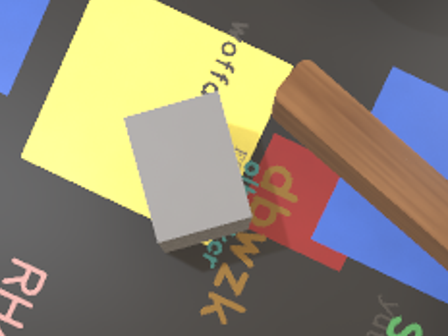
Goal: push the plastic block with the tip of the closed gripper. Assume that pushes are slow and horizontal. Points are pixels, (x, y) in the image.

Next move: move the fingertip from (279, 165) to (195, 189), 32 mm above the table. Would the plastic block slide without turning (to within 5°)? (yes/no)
no
